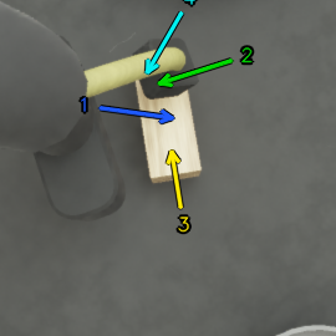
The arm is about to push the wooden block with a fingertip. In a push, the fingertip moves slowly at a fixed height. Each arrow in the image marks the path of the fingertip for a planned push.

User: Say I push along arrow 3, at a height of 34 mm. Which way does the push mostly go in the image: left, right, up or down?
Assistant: up

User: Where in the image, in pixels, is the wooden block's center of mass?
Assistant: [166, 117]

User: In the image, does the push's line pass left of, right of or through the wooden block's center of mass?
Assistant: Through it

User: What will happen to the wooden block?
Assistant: It slides along with almost no turn.
